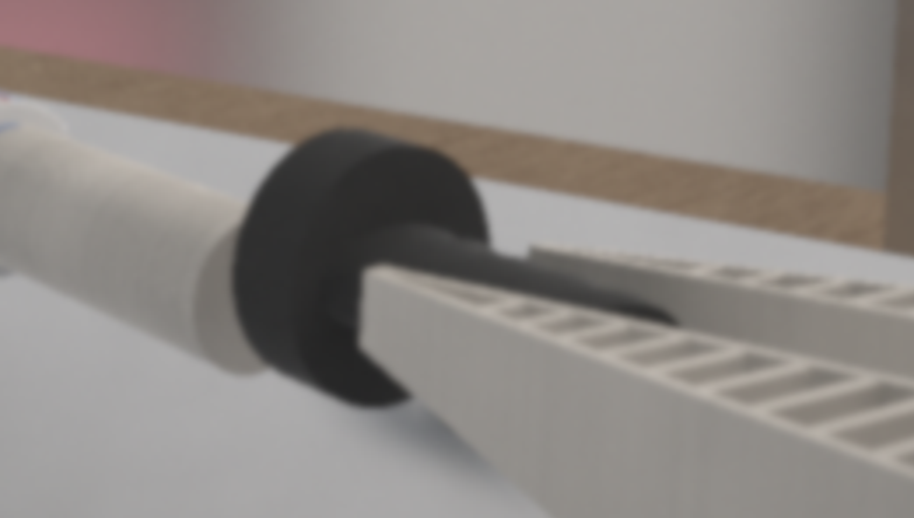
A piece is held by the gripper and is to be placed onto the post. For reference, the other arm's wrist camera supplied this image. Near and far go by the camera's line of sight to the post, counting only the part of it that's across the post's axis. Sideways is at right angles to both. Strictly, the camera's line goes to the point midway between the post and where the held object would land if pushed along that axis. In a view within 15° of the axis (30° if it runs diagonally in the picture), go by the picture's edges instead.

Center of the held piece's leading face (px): (333, 253)
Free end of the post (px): (259, 294)
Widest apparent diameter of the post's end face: 167 px
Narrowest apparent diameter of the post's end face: 124 px
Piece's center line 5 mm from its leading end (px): (358, 263)
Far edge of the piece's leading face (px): (418, 288)
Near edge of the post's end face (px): (199, 272)
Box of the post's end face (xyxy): [192, 213, 322, 376]
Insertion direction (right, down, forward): [-0.62, -0.05, 0.79]
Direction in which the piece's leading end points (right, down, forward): [-0.62, -0.05, 0.79]
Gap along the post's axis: 12 mm
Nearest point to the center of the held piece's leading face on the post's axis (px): (316, 318)
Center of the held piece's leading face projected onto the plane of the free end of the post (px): (275, 232)

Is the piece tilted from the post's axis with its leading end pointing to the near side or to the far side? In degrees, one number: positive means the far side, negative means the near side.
0

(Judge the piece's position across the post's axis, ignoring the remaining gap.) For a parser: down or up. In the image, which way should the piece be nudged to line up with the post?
down

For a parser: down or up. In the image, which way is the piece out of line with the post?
up
